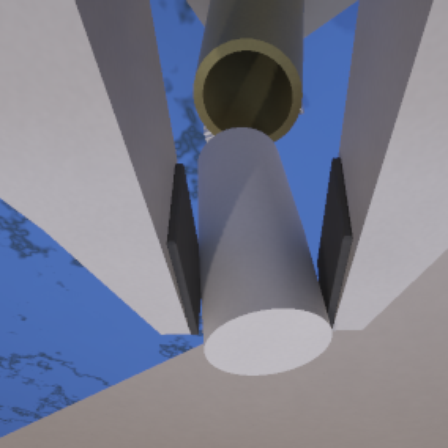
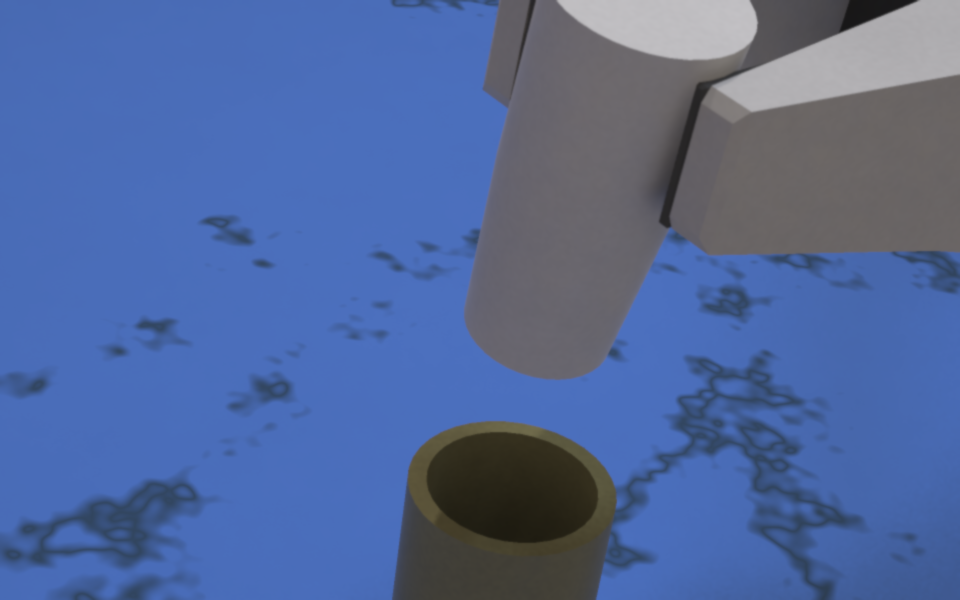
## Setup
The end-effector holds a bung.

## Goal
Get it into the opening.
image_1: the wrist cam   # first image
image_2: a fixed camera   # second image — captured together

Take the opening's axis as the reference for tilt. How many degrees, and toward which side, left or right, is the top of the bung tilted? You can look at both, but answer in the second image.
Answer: 7 degrees, right

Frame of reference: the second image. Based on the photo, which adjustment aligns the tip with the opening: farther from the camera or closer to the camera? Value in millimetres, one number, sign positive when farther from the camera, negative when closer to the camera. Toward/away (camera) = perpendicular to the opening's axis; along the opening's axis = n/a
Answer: 0

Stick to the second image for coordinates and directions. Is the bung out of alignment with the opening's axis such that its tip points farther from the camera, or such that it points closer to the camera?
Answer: Farther

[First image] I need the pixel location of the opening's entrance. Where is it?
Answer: [247, 99]

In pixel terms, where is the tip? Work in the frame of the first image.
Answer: [238, 165]

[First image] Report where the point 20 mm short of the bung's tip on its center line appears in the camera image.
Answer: [250, 235]

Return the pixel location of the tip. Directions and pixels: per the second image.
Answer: [537, 325]

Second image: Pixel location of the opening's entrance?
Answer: [512, 485]

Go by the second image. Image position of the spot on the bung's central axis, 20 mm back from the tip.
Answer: [583, 192]

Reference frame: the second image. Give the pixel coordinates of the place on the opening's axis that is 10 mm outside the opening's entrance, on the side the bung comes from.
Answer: [523, 420]

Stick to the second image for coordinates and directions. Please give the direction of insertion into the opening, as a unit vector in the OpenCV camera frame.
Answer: [-0.12, 0.84, 0.54]

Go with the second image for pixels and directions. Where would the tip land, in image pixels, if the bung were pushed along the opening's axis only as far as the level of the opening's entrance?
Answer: [510, 483]

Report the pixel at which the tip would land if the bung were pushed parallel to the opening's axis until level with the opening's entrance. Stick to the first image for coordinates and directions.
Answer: [245, 99]
